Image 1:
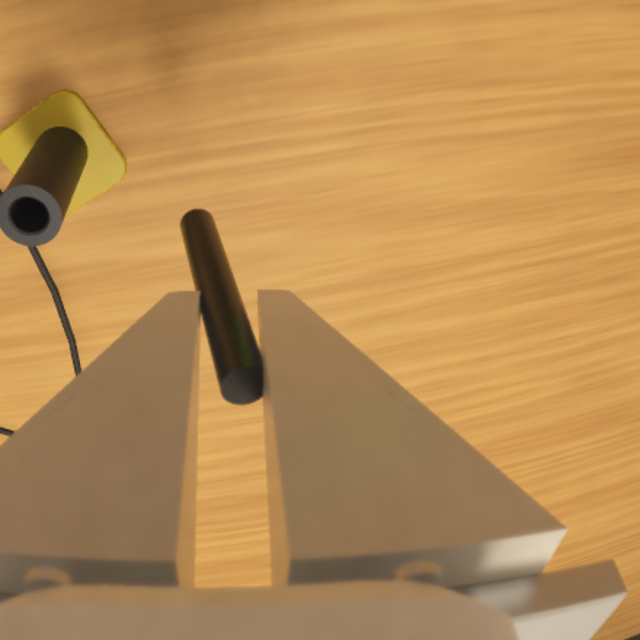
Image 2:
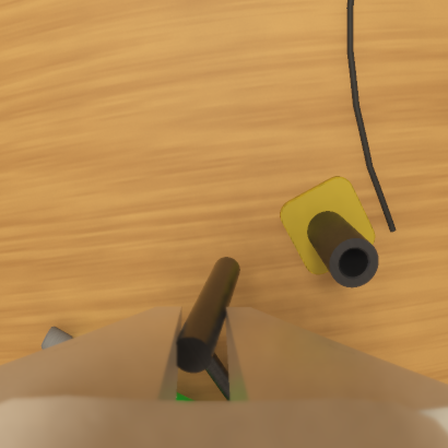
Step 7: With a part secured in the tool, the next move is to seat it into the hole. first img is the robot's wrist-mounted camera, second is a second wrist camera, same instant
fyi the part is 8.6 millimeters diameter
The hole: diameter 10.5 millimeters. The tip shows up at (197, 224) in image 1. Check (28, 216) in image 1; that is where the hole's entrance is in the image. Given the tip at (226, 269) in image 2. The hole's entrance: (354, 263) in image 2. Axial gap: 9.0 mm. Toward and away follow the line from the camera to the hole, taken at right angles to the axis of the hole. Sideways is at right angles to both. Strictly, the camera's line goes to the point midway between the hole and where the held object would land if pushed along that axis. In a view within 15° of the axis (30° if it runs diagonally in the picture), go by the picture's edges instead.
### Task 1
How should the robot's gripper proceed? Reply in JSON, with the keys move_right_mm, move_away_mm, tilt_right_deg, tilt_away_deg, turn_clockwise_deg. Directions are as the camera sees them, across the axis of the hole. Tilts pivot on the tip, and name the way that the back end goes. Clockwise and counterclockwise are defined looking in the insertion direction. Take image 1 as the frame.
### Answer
{"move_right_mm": -42.4, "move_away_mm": 14.2, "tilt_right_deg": -7, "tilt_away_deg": 2, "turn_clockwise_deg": 0}
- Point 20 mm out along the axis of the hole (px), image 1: (10, 253)
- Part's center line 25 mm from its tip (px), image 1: (212, 277)
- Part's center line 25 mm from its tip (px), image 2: (215, 296)
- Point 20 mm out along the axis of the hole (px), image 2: (370, 282)
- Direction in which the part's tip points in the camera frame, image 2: [0.15, -0.23, 0.96]
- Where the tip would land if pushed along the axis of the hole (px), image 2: (226, 261)
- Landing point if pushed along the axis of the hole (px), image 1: (196, 208)
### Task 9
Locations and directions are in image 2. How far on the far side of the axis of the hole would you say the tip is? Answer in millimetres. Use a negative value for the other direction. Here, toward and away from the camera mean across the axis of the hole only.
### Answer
-19.5
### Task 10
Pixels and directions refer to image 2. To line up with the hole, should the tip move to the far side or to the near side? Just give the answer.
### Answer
Far side
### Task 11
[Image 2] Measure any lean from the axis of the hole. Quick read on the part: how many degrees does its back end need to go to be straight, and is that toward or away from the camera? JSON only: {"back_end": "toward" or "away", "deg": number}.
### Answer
{"back_end": "away", "deg": 4}
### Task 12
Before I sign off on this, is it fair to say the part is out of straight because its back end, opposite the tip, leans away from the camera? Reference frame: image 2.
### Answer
No
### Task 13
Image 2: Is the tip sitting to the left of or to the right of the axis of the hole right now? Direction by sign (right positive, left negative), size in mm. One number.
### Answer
-40.3
